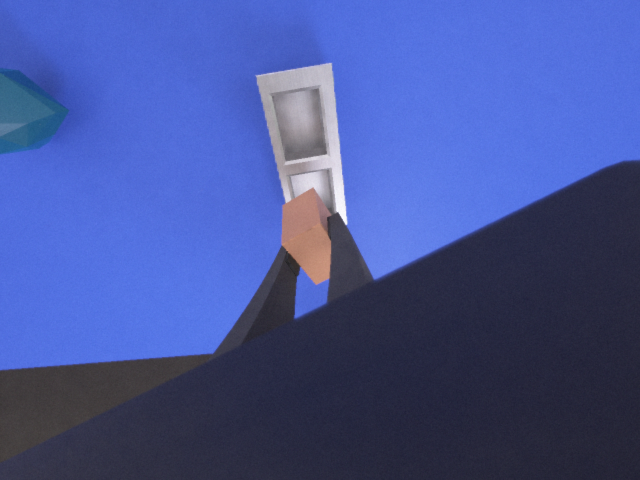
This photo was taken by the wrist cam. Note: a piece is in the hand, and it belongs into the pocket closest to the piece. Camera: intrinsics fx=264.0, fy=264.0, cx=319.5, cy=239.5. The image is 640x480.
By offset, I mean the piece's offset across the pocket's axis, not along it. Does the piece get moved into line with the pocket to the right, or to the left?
right
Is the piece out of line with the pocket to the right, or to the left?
left
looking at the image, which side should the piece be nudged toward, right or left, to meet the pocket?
right
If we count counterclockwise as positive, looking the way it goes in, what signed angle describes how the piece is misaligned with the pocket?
22°
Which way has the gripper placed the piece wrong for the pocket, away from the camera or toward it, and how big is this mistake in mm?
Toward the camera, 4.1 mm.
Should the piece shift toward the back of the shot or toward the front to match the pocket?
Toward the back
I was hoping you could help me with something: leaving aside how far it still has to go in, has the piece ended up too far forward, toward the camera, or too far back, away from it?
forward
